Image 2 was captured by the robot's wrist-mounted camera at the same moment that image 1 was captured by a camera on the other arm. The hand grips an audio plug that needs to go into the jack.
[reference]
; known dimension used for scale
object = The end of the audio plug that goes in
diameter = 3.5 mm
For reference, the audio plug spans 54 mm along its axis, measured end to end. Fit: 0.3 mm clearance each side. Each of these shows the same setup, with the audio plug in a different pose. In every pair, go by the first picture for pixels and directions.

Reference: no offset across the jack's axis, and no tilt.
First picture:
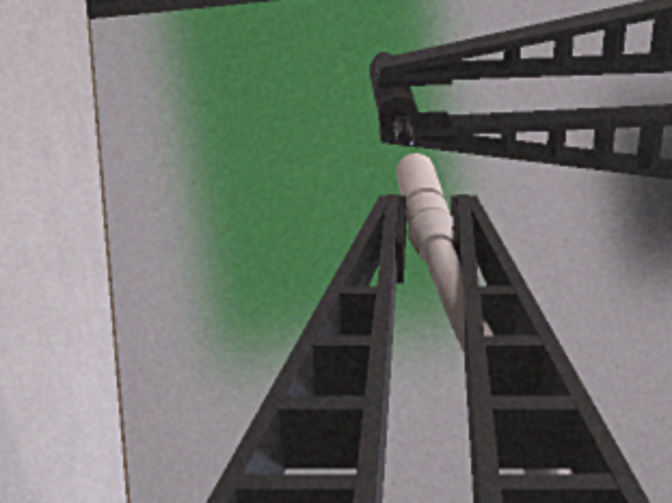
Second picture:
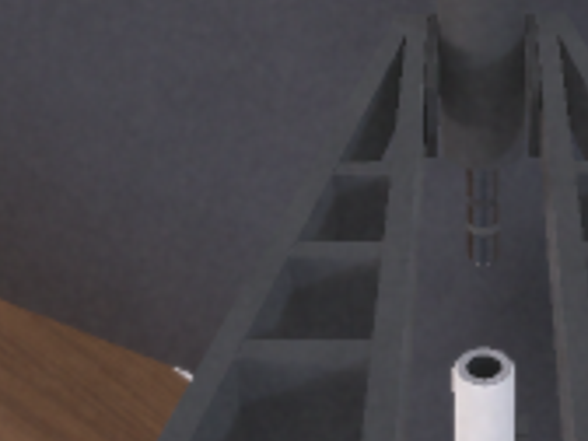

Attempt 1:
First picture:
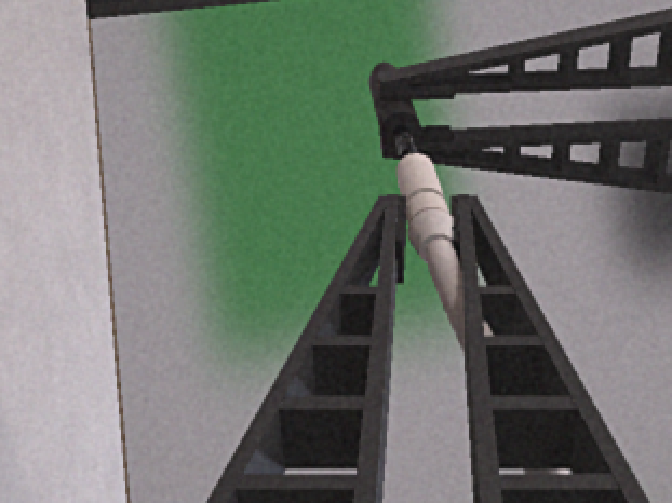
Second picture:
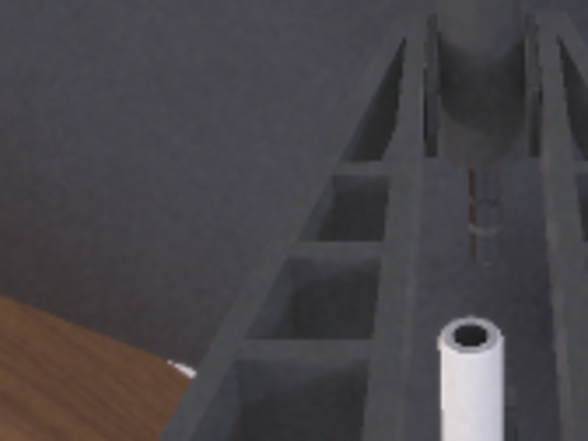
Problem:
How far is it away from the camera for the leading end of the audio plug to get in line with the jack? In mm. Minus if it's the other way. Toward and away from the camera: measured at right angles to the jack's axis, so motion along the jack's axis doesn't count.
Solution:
-1.9
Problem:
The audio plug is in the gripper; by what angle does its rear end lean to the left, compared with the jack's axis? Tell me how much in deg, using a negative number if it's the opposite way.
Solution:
0.5
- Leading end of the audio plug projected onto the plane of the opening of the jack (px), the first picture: (415, 179)
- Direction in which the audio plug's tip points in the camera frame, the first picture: [0.14, 0.46, -0.88]
